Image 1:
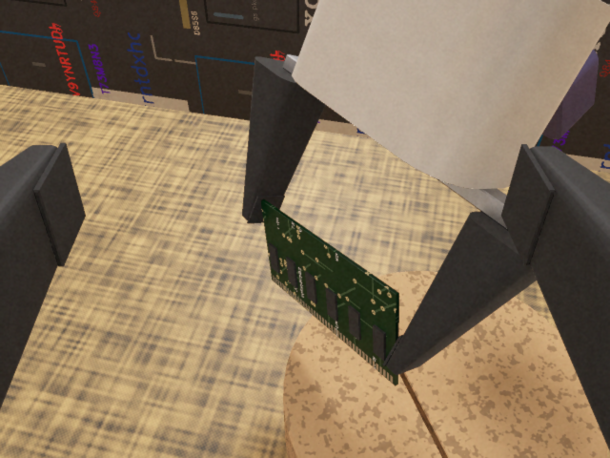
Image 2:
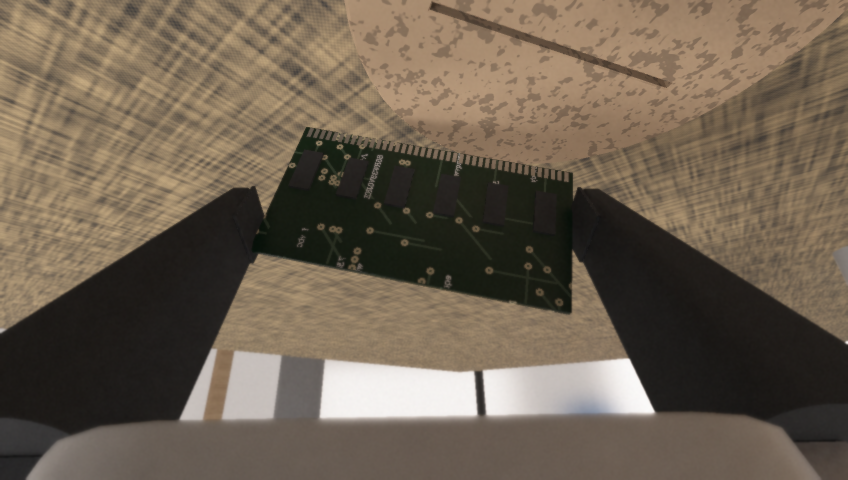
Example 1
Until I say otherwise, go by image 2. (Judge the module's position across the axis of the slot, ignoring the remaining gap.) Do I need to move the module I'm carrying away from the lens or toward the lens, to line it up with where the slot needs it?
I need to move it toward the lens.
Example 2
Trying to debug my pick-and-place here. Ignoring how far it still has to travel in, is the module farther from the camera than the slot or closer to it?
Farther
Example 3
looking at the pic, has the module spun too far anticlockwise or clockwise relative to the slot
anticlockwise
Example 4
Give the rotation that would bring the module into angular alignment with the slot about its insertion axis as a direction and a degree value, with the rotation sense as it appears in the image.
clockwise 18 deg
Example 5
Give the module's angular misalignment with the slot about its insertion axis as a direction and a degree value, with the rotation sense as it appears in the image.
anticlockwise 18 deg
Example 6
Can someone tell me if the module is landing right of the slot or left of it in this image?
It's landing left of it.
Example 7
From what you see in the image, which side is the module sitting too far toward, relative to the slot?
The left
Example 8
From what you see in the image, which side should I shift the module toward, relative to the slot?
The right
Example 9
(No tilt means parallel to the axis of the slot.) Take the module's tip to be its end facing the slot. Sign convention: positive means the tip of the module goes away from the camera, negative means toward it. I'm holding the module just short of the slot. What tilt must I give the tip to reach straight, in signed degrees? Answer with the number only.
-7
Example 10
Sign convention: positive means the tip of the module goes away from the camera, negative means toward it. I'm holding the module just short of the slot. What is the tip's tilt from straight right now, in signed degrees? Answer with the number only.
7
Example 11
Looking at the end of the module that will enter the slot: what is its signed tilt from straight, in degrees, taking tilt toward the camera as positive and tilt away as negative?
-7°
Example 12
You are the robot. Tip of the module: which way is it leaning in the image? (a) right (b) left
a
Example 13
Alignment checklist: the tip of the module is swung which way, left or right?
right
